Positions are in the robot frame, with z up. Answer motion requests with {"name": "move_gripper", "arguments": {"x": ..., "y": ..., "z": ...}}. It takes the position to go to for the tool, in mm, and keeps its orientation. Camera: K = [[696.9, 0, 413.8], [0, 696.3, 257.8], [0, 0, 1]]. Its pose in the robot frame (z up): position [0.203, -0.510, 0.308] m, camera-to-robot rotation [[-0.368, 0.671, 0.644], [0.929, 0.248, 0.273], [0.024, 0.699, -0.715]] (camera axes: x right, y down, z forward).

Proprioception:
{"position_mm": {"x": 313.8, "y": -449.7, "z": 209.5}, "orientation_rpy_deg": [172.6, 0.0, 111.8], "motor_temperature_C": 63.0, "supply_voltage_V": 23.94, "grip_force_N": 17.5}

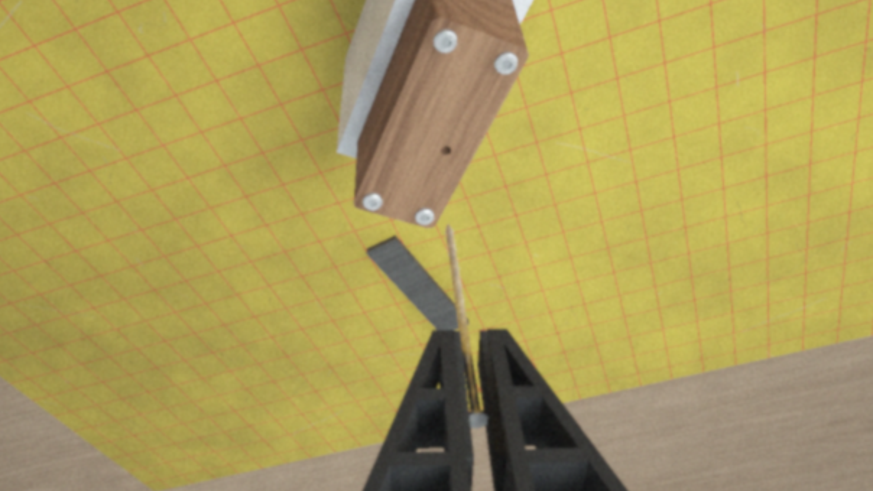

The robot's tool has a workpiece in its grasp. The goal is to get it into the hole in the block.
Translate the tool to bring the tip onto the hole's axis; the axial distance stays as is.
{"name": "move_gripper", "arguments": {"x": 311.7, "y": -449.2, "z": 209.5}}
